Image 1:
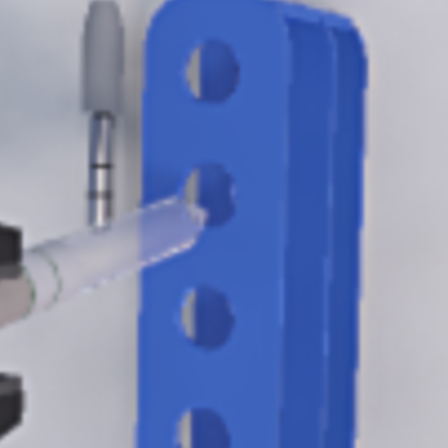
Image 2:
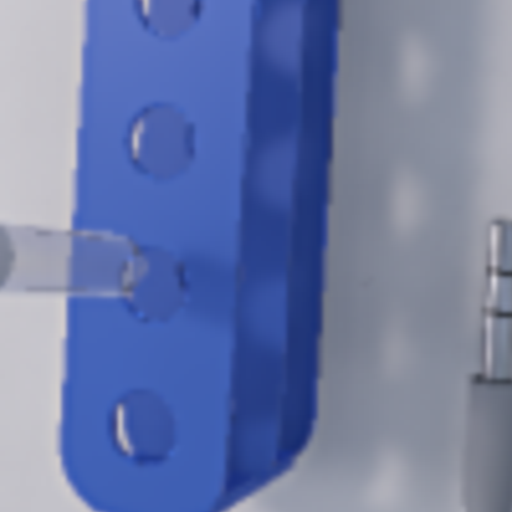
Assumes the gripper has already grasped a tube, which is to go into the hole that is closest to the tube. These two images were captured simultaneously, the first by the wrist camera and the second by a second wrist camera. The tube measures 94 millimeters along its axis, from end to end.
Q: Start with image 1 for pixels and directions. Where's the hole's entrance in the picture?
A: (207, 195)

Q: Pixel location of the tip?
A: (200, 214)

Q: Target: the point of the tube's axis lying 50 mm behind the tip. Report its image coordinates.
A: (46, 274)

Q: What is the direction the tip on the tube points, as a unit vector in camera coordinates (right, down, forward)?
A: [0.40, -0.17, 0.90]

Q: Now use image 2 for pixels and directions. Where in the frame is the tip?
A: (141, 266)

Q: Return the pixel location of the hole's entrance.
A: (152, 285)

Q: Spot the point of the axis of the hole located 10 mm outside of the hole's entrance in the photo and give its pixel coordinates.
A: (124, 292)

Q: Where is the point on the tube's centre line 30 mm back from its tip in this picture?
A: (47, 261)

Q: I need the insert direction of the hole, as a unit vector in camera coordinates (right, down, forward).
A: [0.40, 0.03, 0.91]

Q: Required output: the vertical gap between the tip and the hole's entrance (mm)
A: 3.5 mm

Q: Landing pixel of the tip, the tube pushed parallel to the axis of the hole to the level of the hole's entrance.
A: (150, 264)

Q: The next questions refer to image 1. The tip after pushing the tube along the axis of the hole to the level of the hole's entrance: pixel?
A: (209, 213)

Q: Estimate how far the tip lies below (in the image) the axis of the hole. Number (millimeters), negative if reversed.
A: 3.6

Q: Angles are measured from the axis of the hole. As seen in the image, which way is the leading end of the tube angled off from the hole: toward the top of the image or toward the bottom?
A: top

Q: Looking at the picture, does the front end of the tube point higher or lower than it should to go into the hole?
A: higher

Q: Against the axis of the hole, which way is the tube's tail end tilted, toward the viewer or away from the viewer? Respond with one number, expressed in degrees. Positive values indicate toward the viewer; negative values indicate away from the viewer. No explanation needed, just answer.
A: -1

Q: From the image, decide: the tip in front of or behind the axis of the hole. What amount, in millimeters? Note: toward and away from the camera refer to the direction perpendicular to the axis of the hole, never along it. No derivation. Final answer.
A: 0.0 mm
